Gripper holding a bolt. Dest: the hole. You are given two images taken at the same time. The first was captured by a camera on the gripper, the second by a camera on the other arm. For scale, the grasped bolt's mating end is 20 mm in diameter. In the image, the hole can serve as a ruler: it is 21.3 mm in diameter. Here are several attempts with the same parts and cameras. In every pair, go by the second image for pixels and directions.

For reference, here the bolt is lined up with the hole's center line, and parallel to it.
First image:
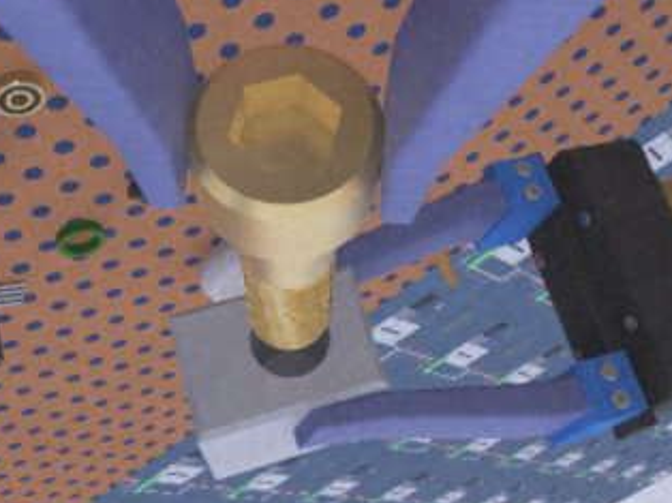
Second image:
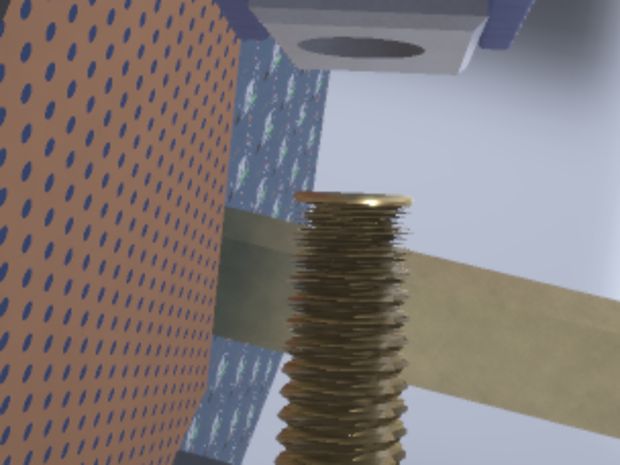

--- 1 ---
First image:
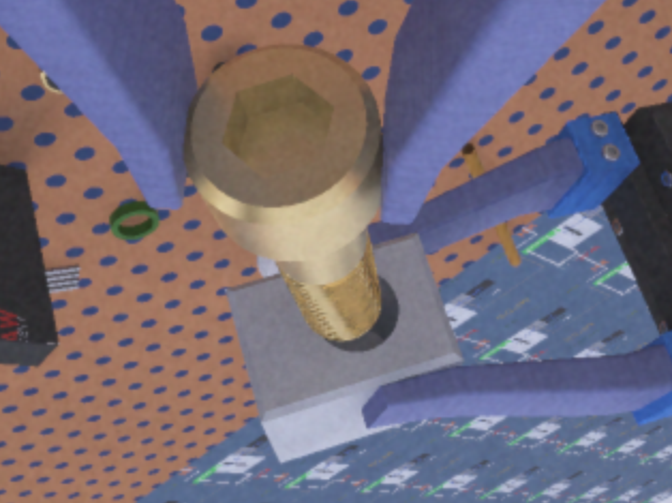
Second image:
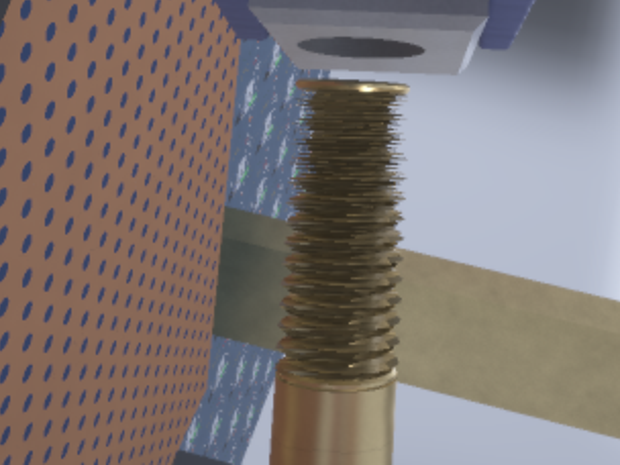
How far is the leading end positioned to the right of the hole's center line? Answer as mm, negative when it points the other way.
-1.1

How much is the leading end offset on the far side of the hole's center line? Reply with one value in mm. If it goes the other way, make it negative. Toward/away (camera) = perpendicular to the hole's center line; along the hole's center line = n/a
3.2

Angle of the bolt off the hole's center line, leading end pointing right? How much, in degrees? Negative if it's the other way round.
0.3
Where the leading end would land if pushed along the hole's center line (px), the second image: [354, 51]
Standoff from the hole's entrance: 5.2 mm
